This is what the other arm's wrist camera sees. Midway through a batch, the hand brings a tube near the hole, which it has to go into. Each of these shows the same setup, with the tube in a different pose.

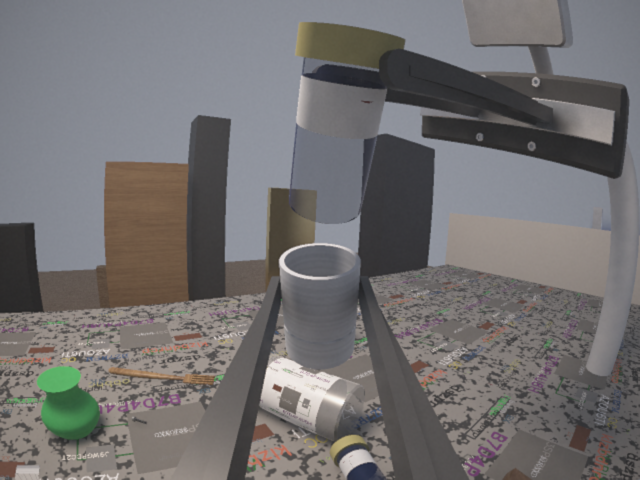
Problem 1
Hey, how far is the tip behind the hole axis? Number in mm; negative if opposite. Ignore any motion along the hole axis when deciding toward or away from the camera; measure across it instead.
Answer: 1.3

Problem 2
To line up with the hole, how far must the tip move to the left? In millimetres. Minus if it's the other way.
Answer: 1.7

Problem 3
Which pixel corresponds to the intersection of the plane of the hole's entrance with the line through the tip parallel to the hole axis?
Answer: (324, 257)

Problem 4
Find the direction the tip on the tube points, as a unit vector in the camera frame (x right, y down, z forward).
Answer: [-0.13, 0.80, 0.59]

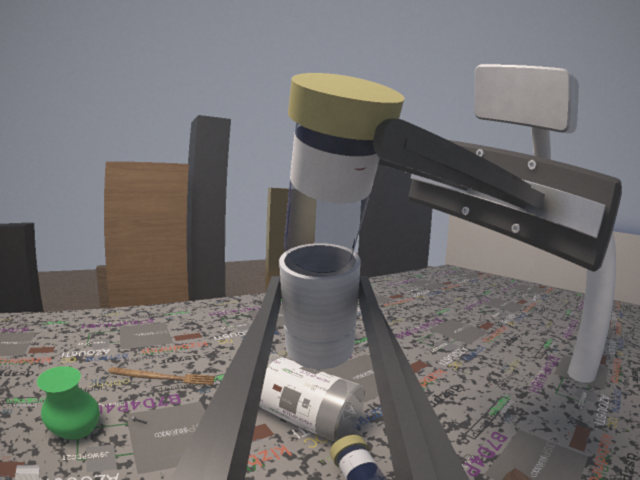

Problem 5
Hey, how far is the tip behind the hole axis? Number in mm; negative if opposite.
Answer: 0.2

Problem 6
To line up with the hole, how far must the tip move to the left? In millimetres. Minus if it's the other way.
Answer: -0.6

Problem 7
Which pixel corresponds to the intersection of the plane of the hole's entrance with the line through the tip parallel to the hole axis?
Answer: (318, 259)

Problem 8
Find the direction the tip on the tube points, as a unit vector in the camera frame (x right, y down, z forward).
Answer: [-0.14, 0.75, 0.65]

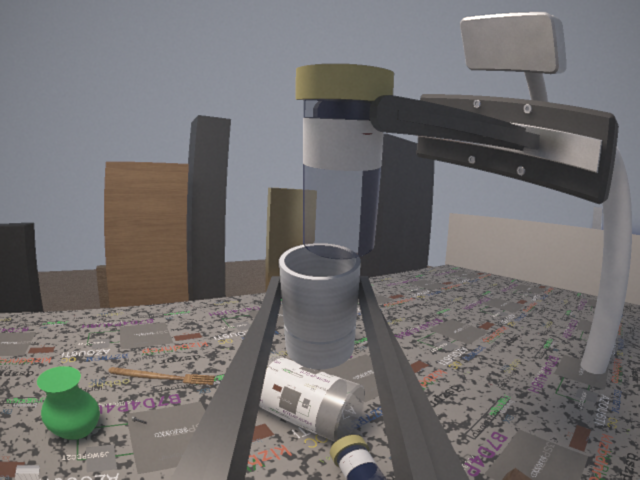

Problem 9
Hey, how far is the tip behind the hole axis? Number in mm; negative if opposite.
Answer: -1.9

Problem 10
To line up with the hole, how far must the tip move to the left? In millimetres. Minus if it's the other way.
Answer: 7.0

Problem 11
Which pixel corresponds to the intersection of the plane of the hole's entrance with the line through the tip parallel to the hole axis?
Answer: (338, 261)

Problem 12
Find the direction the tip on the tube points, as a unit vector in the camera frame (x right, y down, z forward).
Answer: [-0.02, 0.91, 0.41]

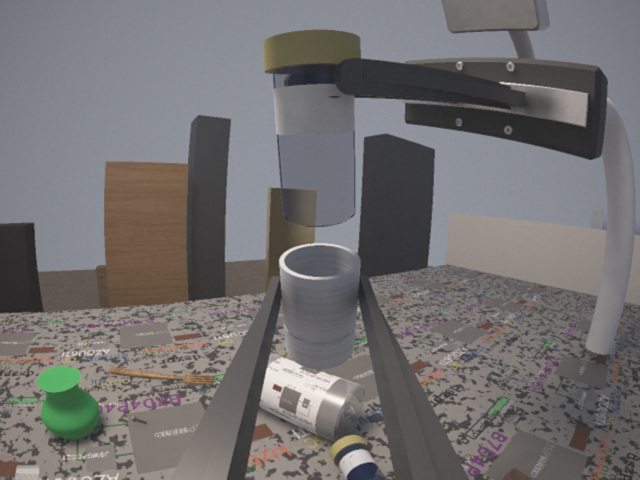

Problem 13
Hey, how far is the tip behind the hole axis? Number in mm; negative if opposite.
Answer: 0.6

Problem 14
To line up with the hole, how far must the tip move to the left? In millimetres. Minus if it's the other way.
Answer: -0.2

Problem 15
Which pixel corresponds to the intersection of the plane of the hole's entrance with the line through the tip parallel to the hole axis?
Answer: (319, 258)

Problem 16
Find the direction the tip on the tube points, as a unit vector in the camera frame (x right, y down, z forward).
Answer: [0.04, 0.90, 0.43]

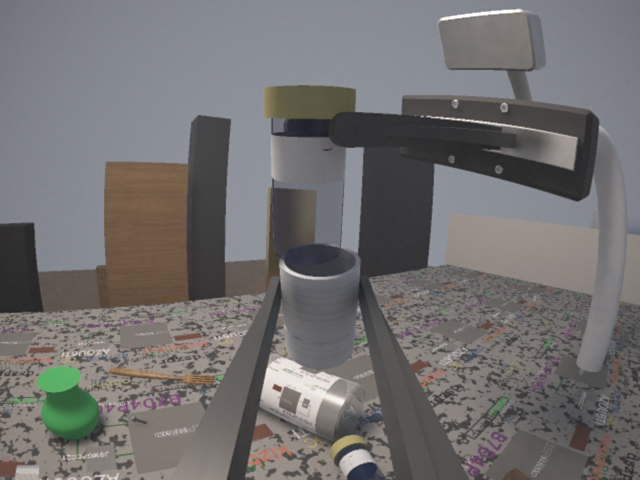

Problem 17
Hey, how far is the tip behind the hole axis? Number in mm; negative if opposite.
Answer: 4.7

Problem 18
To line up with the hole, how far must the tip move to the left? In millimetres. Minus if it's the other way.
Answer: -4.9

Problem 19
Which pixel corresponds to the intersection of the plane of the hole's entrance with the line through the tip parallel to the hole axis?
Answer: (307, 254)

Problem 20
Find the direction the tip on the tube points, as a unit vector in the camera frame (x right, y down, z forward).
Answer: [-0.02, 0.91, 0.42]

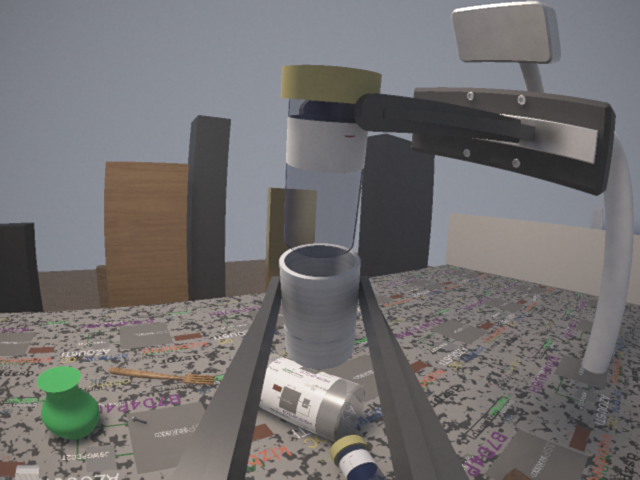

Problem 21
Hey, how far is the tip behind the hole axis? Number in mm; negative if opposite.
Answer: -0.1

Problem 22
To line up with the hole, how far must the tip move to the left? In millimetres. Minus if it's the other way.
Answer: -0.4

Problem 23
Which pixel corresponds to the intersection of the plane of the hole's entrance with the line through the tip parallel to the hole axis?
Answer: (318, 259)

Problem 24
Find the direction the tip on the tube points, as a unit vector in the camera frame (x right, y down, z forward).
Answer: [-0.07, 0.89, 0.46]

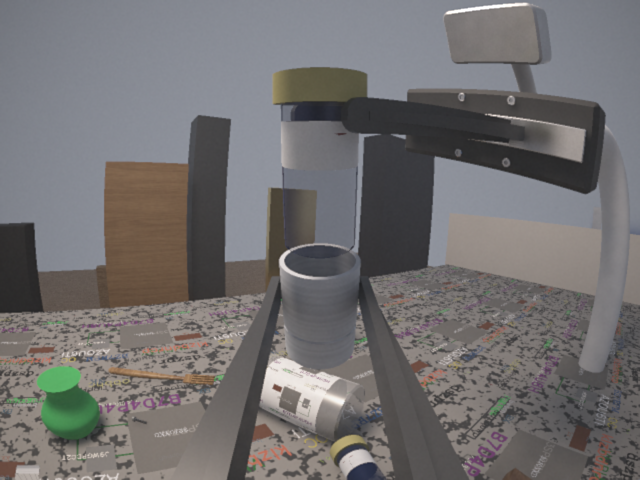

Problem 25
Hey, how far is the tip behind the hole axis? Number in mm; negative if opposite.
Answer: 0.0

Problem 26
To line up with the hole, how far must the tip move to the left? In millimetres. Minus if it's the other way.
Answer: 0.0

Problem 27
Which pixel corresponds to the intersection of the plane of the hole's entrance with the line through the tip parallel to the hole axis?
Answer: (319, 259)

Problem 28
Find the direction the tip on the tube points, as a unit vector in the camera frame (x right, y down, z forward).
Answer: [0.00, 0.92, 0.38]

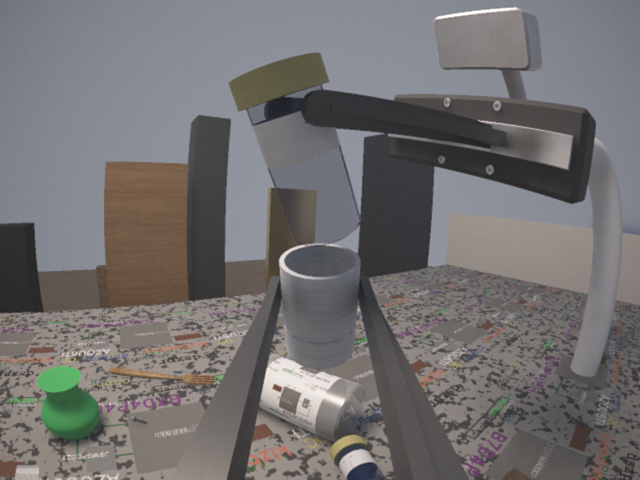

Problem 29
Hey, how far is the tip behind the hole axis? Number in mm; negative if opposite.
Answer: 2.9

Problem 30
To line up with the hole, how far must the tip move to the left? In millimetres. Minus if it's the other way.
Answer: 2.9

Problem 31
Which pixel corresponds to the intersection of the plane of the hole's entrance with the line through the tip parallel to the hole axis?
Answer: (327, 256)

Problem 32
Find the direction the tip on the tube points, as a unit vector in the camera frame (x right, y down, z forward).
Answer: [0.29, 0.84, 0.45]
